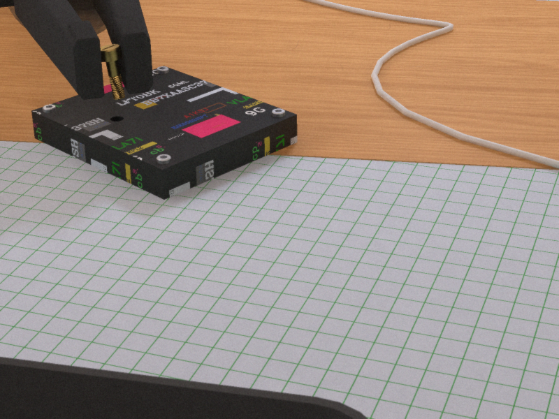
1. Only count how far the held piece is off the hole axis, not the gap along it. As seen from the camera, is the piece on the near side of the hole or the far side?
near

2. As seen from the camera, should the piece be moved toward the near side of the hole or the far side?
far

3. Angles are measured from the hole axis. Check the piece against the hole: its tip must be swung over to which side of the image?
Left

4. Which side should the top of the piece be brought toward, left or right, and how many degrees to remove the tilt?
Right, 7°

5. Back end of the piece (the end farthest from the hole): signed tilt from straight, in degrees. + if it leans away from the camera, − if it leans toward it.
5°

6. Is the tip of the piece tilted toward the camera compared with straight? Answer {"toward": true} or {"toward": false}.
{"toward": true}

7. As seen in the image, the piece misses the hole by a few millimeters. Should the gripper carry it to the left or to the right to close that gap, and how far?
To the left, 1.7 mm
